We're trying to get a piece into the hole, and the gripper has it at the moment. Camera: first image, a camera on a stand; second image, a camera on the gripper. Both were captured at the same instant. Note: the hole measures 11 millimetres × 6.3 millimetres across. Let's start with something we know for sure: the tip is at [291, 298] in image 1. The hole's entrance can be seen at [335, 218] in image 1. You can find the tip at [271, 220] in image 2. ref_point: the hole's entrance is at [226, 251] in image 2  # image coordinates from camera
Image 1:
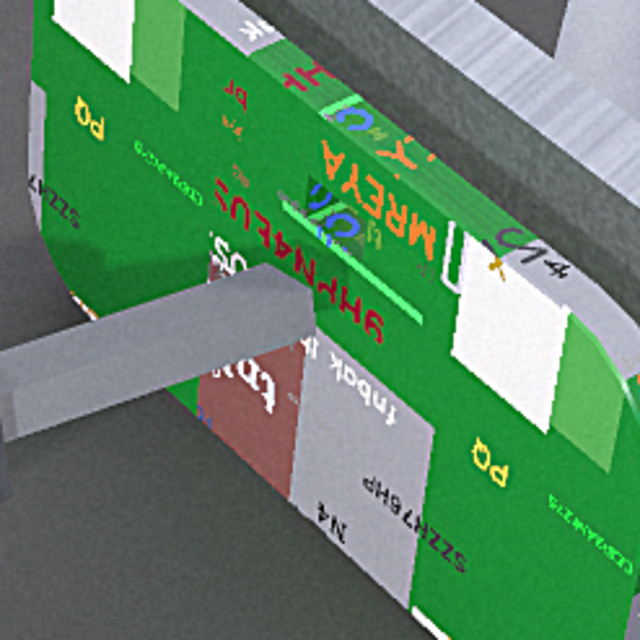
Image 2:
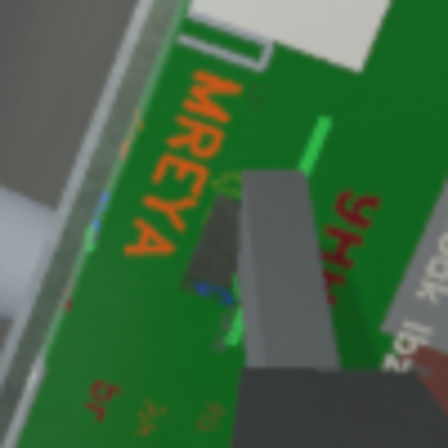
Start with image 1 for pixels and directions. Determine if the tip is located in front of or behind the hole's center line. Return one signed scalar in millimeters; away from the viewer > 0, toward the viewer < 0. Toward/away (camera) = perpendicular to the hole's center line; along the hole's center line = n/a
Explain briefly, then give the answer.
Image 1: tip at [291, 298], hole at [335, 218]
Image 2: tip at [271, 220], hole at [226, 251]
Let g be the gap along the axis, d the offset away from image 1's camera, and s the offset downward in image 1
s ≈ 6.4 mm
In image 1 it looks 8.6 mm out along the axis: 0.85 g + 0.53 d = 8.6
In image 2 it looks -1.8 mm out along the axis: 0.35 g + 0.91 d - 0.22 s = -1.8
Solving: g = 13.7 mm, d = -5.7 mm
=> -5.7
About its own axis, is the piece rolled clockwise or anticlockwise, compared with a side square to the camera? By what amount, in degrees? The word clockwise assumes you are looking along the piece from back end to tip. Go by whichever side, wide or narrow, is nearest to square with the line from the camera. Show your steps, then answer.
Across its tip, its midline runs from [288, 275] to [293, 321]
Square to the camera, that would run from [283, 275] to [299, 322]
So it's rolled about 27° clockwise
=> 27 degrees clockwise
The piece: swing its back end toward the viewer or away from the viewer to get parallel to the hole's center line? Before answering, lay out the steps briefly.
Tip at [291, 298]
30 mm back along its center line: [67, 374]
If it were straight, that would be at [88, 396]
The difference has a component of 12.1 px away from the viewer
At about 3.99 px/mm, that's 12.1 / 3.99 = 3.0 mm
Its back end leans asin(3.0 / 30) = 6° that way, so its tip points toward the viewer
=> Toward
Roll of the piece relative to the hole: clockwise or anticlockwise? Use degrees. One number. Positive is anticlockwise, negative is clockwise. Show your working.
Across its tip, its midline runs from [288, 275] to [293, 321]
Matched to the hole, that would run from [293, 279] to [289, 317]
So it's rolled about 20° anticlockwise
=> 20
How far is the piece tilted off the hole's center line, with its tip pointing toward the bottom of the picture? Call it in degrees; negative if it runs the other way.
6
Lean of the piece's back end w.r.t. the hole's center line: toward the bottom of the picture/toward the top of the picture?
Up
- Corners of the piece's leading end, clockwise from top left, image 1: [266, 262], [311, 289], [316, 335], [271, 307]
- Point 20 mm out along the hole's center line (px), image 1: [205, 279]
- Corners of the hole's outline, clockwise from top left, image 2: [217, 193], [274, 213], [234, 308], [178, 288]
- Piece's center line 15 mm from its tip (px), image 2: [281, 297]
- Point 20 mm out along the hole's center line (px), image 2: [245, 323]
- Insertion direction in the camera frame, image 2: [-0.03, -0.31, 0.95]
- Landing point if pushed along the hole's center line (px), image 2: [255, 176]
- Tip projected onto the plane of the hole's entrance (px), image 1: [381, 255]
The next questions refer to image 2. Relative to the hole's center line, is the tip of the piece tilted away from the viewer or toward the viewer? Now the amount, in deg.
7 degrees toward
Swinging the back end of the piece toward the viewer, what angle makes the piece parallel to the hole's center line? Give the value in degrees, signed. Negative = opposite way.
7
